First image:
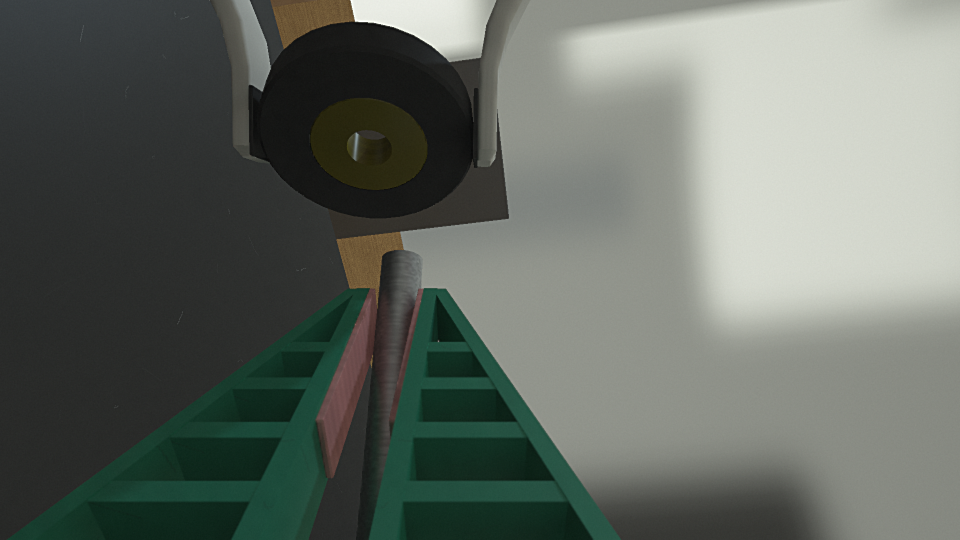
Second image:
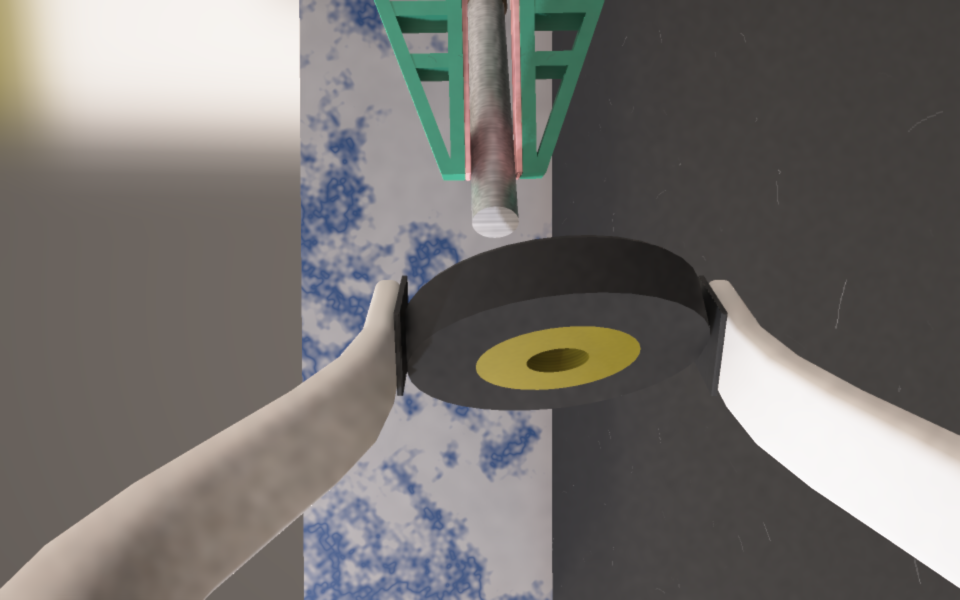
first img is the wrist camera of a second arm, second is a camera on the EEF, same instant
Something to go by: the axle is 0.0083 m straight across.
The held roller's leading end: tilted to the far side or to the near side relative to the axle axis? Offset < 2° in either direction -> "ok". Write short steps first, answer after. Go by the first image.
Leading end at (369,148)
10 mm back along its center line: (372,119)
If it were straight, that would be at (373,113)
The difference has a component of 6.0 px to the far side
At about 3.12 px/mm, that's 6.0 / 3.12 = 1.9 mm
Its tail end leans asin(1.9 / 10) = 11° that way, so its leading end points to the near side
Answer: Near side

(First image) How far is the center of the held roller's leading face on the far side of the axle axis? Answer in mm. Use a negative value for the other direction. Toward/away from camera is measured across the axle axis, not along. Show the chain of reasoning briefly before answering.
The first image: leading end at (369,148), axle at (402,259)
The second image: leading end at (550,307), axle at (495,222)
Let g be the gap along the axis, d the offset away from the first image's camera, and s the offset to the right in the first image
s ≈ -8.9 mm
In the first image it looks 23.3 mm out along the axis: 0.89 g - 0.46 d - 0.02 s = 23.3
In the second image it looks 13.5 mm out along the axis: 0.75 g + 0.66 d + 0.11 s = 13.5
Solving: g = 23.5 mm, d = -4.8 mm
Answer: -4.8

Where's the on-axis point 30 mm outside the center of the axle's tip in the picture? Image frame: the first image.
(410,144)

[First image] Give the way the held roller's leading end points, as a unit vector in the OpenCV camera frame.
[0.06, 0.81, -0.59]

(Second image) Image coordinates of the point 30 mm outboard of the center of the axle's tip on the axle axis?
(502,365)

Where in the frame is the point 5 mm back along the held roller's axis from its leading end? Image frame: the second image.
(554,336)

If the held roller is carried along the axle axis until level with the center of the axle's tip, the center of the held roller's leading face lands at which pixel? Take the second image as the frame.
(540,196)

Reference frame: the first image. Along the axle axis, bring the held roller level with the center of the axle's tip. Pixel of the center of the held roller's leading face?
(358,244)

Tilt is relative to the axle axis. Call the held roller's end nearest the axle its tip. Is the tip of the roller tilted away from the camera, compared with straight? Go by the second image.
No

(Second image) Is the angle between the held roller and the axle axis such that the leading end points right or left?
Left

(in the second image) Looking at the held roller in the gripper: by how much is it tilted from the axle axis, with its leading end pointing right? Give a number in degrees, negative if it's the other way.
-3
